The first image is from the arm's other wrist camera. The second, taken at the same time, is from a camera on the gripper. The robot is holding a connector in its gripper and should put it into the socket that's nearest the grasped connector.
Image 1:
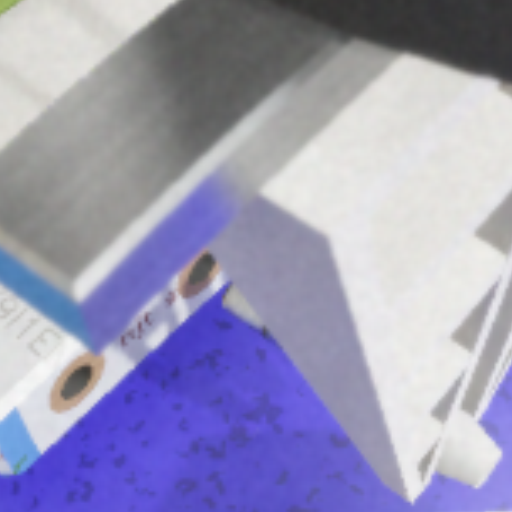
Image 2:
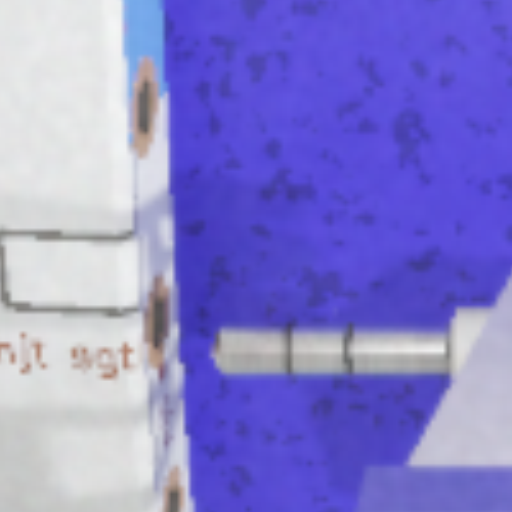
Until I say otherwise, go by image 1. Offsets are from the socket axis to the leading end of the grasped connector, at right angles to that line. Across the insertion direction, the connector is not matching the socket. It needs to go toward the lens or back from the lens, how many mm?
Back from the lens, 3.7 mm.

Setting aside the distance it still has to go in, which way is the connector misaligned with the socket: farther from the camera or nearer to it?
Nearer

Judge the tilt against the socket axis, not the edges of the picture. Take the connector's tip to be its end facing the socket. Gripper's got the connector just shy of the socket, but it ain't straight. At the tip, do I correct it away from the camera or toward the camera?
Away

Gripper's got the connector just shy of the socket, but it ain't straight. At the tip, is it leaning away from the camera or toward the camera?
Toward

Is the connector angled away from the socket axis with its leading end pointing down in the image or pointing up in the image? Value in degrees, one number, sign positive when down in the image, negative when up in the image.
3

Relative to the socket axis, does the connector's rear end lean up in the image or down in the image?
Up
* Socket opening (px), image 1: (203, 267)
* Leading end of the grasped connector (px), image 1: (231, 291)
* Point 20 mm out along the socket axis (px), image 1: (291, 336)
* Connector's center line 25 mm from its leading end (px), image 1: (355, 376)
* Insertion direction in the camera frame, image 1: [-0.75, -0.62, 0.24]
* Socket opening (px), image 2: (157, 321)
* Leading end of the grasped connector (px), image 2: (217, 349)
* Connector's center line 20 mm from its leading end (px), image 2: (375, 349)
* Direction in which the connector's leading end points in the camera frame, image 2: [-1.00, 0.00, 0.00]
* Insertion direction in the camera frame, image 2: [-1.00, -0.06, -0.03]
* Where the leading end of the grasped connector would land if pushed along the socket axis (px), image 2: (152, 345)
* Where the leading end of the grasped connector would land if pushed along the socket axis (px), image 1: (194, 262)

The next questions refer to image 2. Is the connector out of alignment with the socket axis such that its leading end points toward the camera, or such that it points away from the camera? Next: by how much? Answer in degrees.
2 degrees away
